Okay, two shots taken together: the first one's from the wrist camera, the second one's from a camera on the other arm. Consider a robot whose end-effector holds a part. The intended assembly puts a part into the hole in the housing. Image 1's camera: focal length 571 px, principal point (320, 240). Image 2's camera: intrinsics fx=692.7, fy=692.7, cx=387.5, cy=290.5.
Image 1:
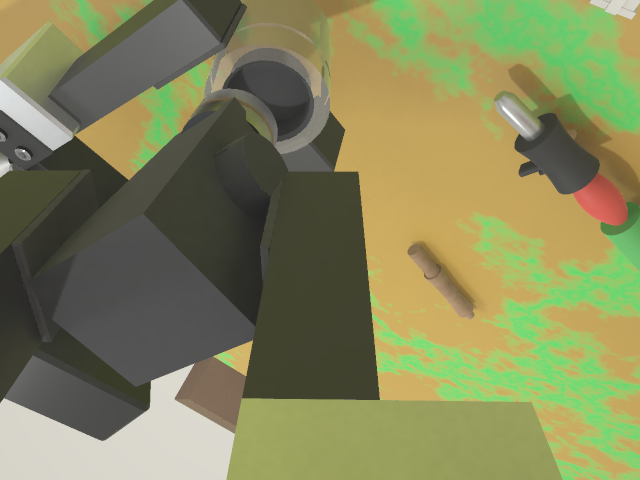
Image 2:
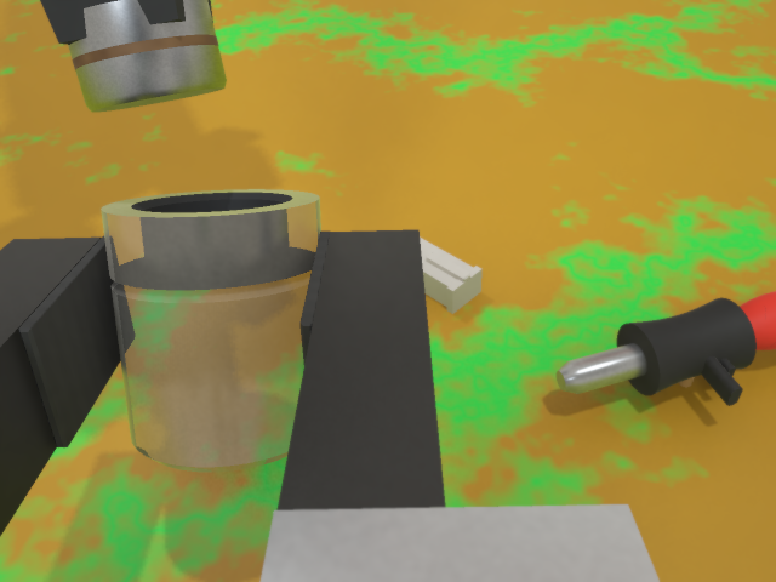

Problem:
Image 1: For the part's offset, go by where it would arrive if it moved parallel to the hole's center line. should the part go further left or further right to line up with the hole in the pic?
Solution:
further right
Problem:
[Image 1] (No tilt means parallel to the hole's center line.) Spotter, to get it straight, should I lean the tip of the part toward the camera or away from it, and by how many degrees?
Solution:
Toward the camera, 4.8°
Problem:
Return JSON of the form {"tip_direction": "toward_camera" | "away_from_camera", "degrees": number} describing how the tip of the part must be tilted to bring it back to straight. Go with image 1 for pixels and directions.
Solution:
{"tip_direction": "toward_camera", "degrees": 4.8}
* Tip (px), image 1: (237, 126)
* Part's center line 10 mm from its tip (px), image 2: (138, 18)
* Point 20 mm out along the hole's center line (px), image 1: (259, 155)
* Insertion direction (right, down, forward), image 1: [0.02, -0.71, 0.71]
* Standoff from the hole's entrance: 13.5 mm
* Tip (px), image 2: (159, 99)
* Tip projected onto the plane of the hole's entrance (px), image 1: (244, 93)
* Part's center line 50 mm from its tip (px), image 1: (151, 288)
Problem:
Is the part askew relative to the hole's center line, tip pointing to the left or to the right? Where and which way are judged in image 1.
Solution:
Right
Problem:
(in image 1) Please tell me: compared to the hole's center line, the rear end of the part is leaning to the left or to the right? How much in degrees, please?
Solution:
Left, 7.8 degrees
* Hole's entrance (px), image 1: (267, 103)
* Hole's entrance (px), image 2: (214, 201)
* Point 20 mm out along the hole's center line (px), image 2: (200, 47)
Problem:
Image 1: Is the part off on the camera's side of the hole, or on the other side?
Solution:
the camera's side
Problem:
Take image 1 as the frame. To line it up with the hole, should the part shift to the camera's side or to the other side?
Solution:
the other side
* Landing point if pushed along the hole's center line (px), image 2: (170, 204)
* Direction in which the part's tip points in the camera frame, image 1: [0.13, -0.62, 0.78]
